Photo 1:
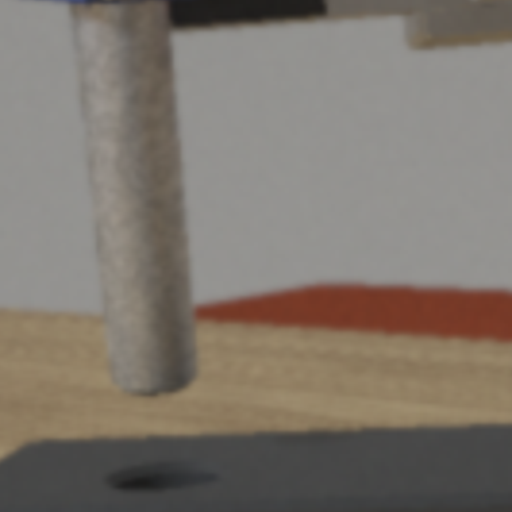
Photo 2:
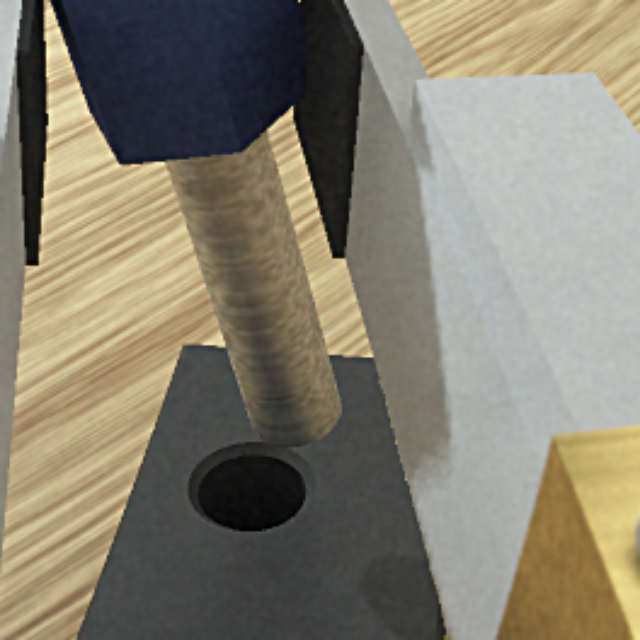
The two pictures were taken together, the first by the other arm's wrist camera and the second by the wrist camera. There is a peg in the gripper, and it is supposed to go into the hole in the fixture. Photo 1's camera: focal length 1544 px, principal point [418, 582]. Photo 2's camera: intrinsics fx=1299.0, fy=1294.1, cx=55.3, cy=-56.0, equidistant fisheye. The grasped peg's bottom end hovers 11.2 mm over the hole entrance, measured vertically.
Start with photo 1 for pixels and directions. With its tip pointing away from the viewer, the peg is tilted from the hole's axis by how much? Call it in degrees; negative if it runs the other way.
12
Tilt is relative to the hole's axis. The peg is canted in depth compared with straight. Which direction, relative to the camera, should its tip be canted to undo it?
Toward the camera
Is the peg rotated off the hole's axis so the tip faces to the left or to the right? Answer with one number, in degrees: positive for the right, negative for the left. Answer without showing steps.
-1
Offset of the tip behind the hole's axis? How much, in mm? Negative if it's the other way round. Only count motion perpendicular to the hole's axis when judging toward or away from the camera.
6.0
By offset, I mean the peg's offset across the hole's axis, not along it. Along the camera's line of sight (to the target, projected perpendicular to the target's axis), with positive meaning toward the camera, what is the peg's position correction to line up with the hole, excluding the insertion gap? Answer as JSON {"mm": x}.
{"mm": 6.0}
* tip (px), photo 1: [156, 382]
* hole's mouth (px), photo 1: [167, 475]
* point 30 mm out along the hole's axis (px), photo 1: [141, 239]
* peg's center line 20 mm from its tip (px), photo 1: [141, 232]
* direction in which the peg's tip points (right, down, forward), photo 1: [0.01, 0.88, 0.48]
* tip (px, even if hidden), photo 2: [298, 419]
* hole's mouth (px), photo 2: [251, 485]
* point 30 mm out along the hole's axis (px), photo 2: [247, 309]
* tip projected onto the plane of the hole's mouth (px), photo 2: [297, 479]
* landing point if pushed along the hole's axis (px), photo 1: [165, 465]
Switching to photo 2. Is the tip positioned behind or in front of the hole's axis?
behind
